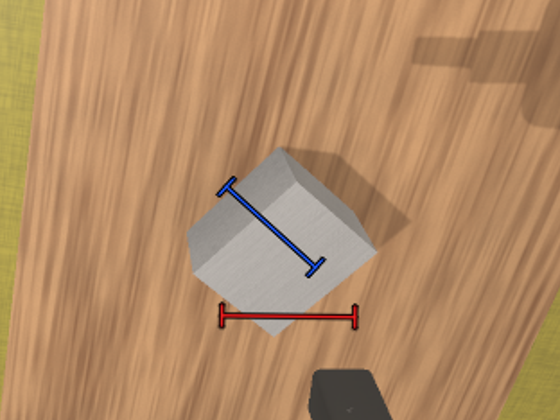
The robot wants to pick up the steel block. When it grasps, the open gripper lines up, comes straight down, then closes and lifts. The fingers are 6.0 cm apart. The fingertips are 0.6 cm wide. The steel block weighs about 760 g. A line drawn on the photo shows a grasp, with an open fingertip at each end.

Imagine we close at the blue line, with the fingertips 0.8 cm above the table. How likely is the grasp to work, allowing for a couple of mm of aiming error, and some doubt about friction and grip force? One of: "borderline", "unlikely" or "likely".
likely
